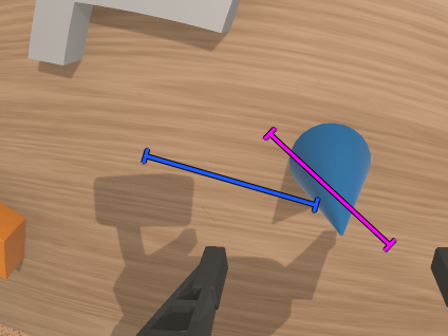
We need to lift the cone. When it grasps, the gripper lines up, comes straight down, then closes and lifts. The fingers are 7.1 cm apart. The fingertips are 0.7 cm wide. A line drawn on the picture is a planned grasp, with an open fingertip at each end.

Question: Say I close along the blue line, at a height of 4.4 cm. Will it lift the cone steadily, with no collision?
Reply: No
